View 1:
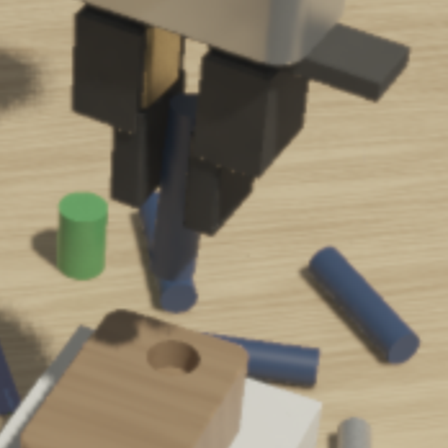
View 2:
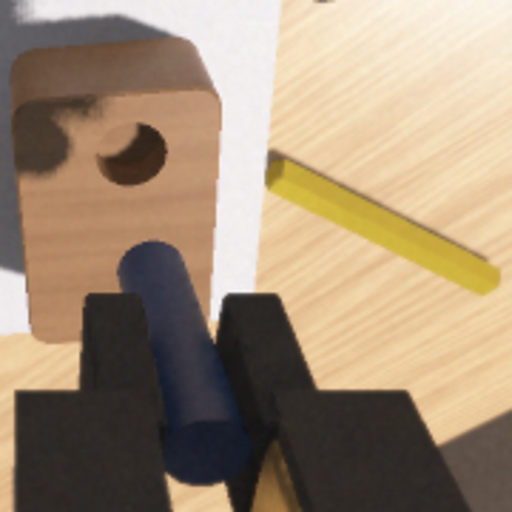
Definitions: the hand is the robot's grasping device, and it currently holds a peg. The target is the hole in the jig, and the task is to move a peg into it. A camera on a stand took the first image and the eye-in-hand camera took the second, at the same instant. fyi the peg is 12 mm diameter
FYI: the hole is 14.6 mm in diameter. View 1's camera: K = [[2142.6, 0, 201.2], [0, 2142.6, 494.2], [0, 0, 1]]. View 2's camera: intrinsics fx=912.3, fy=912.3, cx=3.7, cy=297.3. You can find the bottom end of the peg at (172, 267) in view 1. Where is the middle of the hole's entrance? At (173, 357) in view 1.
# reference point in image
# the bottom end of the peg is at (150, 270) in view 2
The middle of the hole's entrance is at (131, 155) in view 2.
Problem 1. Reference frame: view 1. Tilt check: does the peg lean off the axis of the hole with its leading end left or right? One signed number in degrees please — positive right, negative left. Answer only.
-3
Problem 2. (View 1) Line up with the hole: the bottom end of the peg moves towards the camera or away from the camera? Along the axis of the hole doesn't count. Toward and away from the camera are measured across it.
Away
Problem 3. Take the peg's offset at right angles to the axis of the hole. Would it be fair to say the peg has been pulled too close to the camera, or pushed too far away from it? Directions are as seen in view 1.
pulled
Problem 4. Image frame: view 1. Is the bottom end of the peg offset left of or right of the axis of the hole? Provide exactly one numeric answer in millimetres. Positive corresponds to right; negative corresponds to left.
-2.1
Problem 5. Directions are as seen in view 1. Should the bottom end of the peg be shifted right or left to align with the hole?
Right
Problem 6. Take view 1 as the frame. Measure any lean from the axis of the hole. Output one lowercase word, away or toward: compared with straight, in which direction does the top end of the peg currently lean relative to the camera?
away
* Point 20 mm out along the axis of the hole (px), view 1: (178, 300)
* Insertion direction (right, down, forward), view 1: [-0.07, 0.71, 0.70]
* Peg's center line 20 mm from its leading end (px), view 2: (170, 333)
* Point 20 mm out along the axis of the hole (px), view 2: (143, 205)
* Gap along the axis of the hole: 34.3 mm
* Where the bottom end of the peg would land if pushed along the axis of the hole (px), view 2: (129, 176)
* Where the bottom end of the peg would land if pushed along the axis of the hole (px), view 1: (164, 368)
